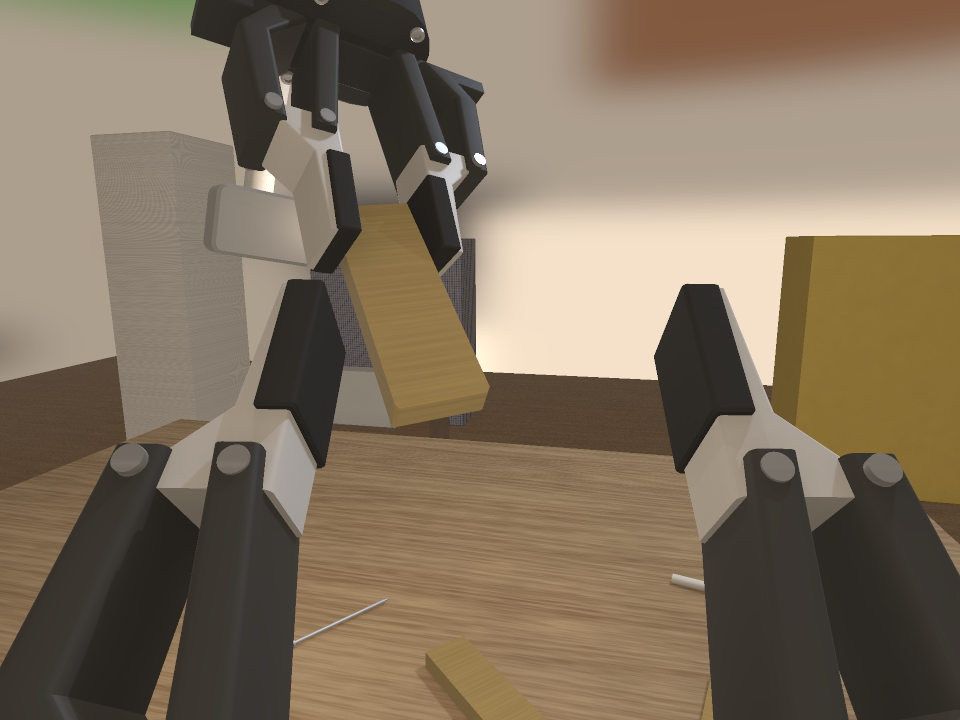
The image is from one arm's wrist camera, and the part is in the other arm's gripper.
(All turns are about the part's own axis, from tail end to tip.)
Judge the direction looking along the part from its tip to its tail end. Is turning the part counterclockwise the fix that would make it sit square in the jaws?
no

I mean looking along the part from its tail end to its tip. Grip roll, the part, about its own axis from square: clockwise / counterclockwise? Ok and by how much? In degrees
18° clockwise

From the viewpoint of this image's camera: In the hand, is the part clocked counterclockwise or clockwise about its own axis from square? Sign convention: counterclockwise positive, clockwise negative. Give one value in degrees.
18

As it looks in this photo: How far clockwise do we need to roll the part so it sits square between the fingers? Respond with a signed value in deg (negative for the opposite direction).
18
